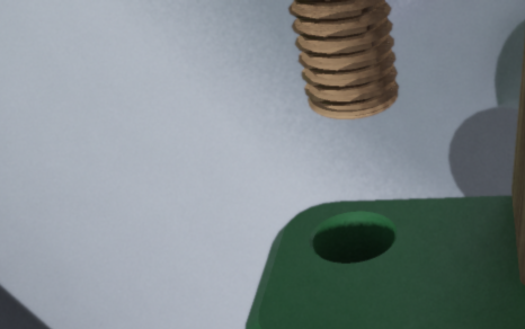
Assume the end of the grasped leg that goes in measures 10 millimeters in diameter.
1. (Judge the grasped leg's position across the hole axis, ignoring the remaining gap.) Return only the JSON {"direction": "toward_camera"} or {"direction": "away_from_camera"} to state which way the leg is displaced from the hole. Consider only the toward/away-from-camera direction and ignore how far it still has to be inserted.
{"direction": "toward_camera"}
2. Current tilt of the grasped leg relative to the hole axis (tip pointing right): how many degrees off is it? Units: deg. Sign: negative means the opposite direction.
0
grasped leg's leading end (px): [353, 99]
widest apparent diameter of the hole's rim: 83 px
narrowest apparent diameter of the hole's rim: 48 px
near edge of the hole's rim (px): [356, 260]
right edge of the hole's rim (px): [394, 230]
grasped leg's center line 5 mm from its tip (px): [346, 52]
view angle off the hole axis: 55°
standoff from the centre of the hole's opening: 21 mm
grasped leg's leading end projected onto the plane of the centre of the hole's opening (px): [376, 256]
